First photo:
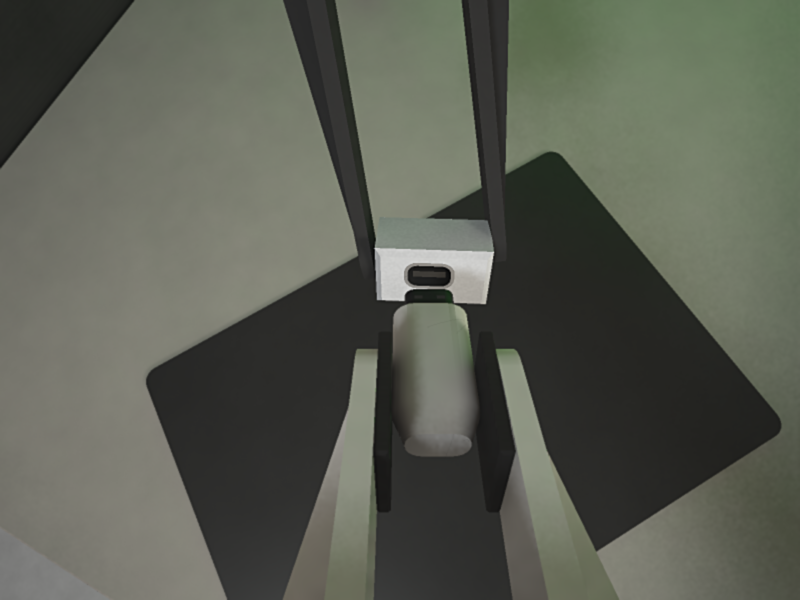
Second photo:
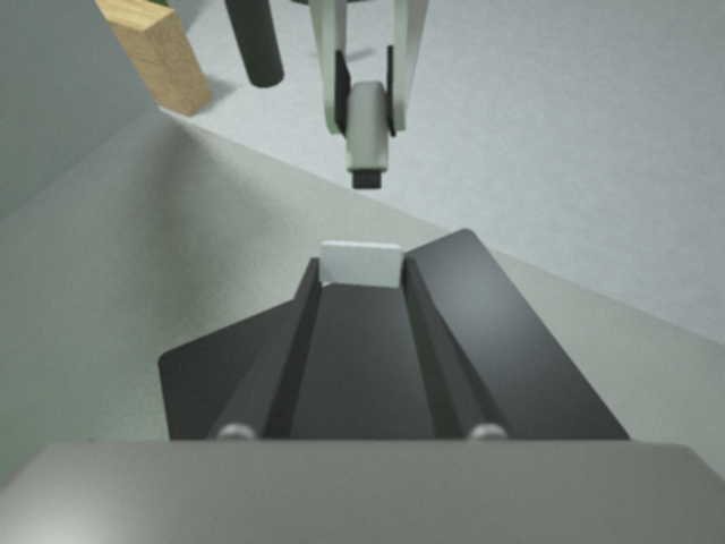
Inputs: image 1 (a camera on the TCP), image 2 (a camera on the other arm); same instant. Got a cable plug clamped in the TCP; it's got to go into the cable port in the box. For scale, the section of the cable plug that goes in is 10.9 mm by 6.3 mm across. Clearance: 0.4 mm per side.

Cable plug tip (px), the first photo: [428, 299]
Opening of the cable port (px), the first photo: [429, 276]
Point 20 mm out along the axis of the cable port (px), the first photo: [427, 330]
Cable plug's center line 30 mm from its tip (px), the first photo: [435, 407]
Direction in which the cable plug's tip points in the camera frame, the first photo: [0.00, -0.65, 0.76]
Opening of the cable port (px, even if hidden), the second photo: [366, 244]
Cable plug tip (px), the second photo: [366, 188]
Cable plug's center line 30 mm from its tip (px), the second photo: [367, 107]
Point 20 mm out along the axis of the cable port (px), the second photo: [370, 194]
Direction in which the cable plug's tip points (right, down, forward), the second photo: [-0.01, 1.00, 0.00]
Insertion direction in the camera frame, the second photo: [-0.07, 1.00, -0.03]
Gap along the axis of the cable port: 20 mm
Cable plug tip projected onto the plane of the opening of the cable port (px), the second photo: [362, 241]
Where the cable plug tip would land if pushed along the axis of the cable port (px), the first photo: [429, 245]
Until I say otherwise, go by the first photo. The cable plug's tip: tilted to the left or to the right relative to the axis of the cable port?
Left
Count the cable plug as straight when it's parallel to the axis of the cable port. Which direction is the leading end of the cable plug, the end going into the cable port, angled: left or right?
left
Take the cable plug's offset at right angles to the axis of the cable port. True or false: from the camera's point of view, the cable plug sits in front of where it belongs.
True
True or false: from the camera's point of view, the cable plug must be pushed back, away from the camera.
True
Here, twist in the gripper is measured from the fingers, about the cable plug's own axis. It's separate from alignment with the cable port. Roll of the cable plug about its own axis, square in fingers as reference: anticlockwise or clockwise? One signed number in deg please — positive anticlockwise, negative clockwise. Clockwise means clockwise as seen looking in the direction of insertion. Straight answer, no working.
0
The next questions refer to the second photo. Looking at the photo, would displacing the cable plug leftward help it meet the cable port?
No
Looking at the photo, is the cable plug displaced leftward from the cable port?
Yes
